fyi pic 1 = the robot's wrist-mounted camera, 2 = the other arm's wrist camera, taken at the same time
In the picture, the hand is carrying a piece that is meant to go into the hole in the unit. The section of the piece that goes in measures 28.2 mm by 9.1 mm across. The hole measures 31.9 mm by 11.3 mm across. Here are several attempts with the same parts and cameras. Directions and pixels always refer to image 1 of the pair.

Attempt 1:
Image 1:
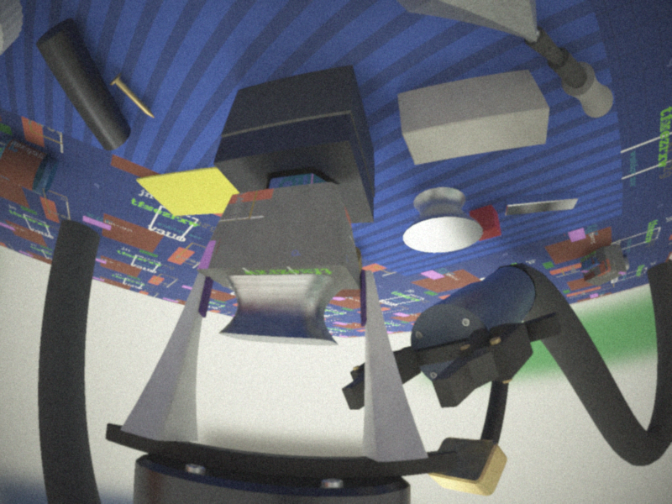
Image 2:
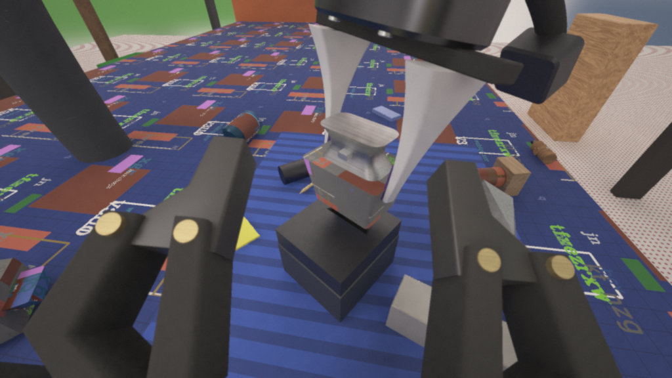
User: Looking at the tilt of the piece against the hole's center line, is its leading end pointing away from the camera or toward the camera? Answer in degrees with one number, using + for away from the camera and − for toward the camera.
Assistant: 0
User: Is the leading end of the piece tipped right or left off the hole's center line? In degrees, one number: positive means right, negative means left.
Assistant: 0
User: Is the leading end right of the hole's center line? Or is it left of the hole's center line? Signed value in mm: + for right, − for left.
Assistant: 0.6
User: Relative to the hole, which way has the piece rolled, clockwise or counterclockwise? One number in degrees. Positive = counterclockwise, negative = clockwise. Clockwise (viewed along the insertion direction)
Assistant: 0
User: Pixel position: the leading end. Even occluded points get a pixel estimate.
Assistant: [295, 182]
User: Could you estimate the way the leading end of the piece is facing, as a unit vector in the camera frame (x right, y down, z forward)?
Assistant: [0.05, -0.92, 0.39]

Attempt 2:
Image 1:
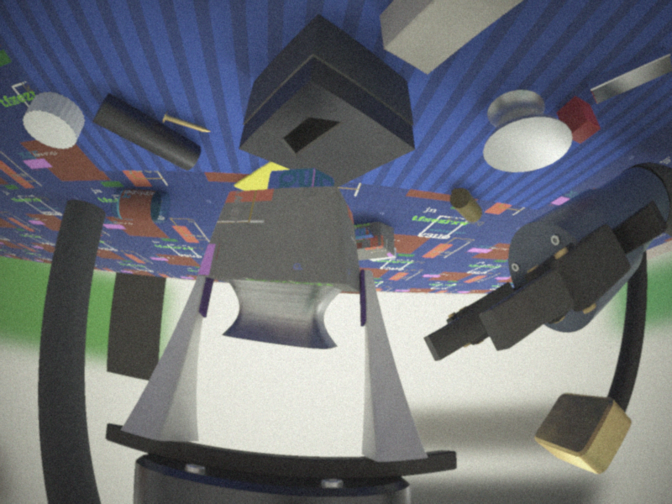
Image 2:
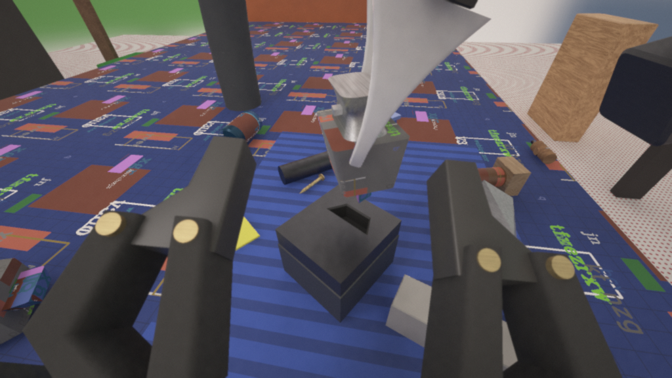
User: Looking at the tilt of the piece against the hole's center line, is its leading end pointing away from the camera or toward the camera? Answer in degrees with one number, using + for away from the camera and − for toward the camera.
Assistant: -5
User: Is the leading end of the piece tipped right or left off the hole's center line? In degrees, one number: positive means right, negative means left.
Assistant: 2
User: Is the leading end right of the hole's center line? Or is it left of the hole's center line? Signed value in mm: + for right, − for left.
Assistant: -2.4
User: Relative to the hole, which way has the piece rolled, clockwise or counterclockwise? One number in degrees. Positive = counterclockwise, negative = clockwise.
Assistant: -36
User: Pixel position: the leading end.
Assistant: [296, 174]
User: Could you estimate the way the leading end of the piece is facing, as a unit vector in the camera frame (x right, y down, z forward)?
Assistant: [0.07, -0.97, 0.22]

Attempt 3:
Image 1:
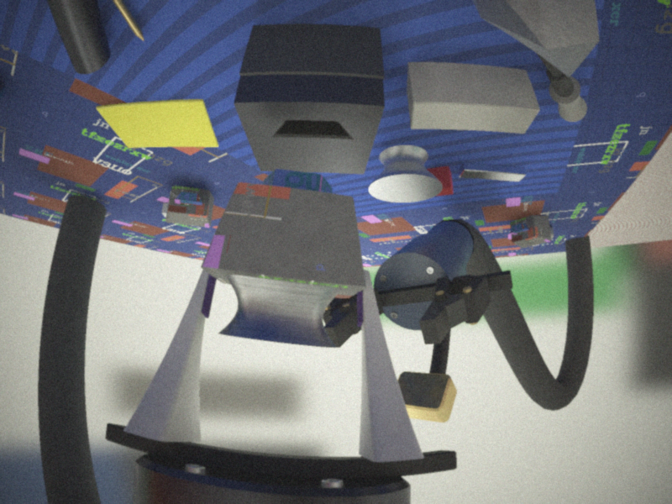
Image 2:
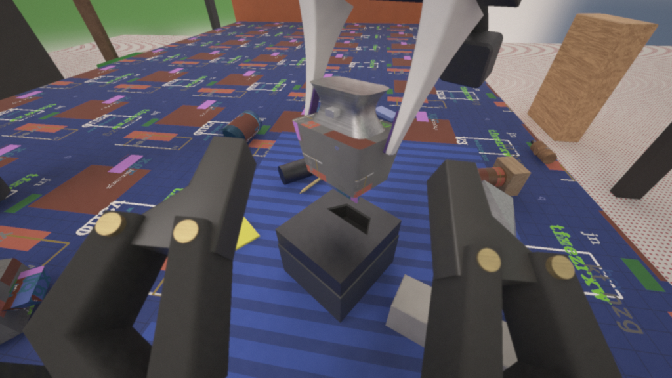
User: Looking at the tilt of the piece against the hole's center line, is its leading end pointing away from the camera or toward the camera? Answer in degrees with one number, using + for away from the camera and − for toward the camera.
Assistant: 4
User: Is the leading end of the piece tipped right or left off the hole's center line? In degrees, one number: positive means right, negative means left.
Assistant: 4
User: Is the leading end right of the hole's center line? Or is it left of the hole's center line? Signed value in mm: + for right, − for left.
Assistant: -4.0
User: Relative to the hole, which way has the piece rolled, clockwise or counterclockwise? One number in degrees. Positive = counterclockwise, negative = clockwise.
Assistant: -5
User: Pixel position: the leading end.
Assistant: [298, 176]
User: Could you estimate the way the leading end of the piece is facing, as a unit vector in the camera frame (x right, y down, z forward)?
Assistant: [0.09, -0.96, 0.27]

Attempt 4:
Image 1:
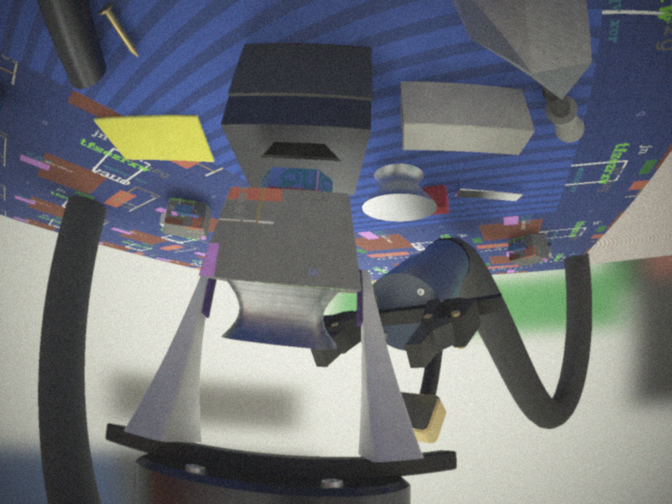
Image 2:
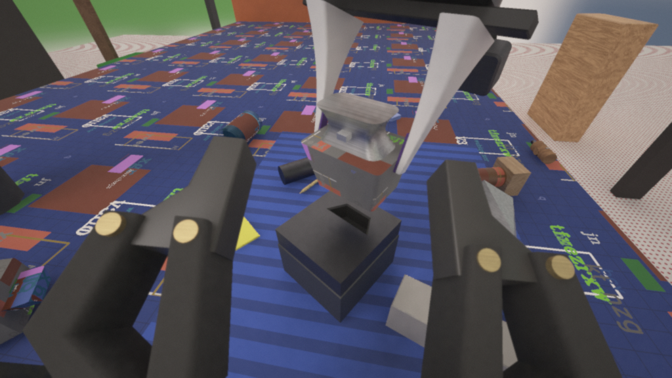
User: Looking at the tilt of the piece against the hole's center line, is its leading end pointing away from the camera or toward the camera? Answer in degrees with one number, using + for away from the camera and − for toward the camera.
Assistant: -4
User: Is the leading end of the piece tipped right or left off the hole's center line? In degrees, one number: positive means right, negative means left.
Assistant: 1
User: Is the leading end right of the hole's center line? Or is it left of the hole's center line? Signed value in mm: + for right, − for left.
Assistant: -0.4
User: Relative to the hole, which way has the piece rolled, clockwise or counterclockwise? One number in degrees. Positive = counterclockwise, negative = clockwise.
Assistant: 2
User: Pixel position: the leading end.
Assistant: [296, 172]
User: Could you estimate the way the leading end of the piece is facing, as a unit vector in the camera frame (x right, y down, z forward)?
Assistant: [0.07, -0.98, 0.17]

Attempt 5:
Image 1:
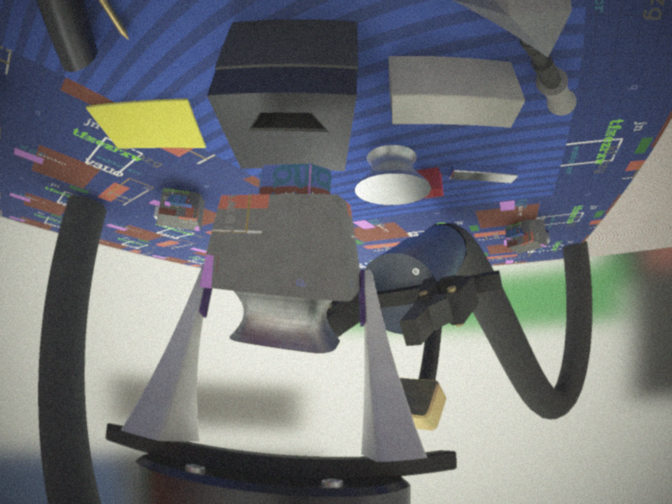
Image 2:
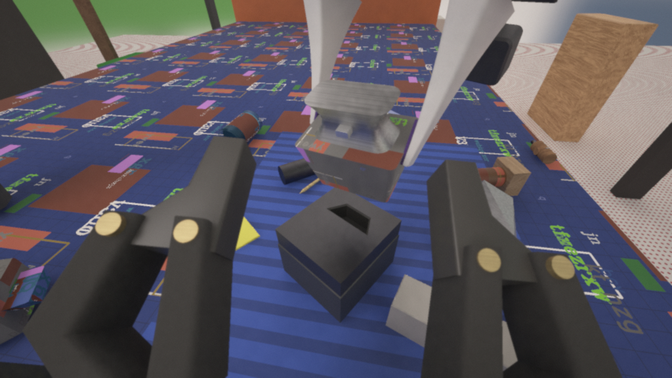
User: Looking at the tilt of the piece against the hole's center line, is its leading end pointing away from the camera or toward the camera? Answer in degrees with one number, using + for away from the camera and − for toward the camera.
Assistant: -15
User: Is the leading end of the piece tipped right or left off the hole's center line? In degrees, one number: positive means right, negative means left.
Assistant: -2
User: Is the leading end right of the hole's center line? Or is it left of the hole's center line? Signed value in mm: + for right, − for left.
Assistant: 3.5
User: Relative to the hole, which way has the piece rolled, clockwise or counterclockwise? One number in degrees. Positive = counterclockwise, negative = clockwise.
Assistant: 13
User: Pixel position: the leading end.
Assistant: [290, 167]
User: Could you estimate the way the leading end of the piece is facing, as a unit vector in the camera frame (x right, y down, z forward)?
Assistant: [0.04, -1.00, -0.02]
